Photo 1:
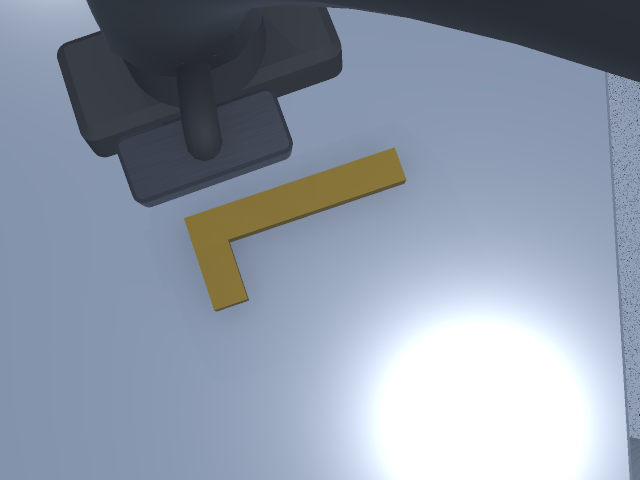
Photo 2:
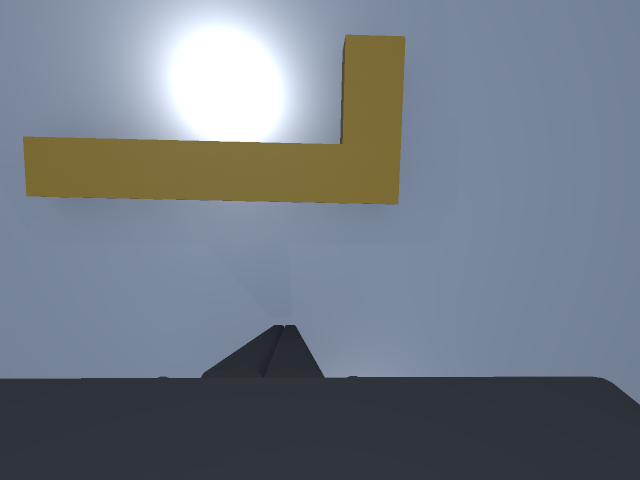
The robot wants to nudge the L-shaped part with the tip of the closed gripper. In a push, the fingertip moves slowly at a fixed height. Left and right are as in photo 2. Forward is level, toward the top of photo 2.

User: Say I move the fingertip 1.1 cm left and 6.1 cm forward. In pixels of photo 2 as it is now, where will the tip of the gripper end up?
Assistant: (247, 151)

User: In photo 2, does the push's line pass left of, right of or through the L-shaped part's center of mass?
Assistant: Through it

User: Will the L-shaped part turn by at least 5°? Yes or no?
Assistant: No
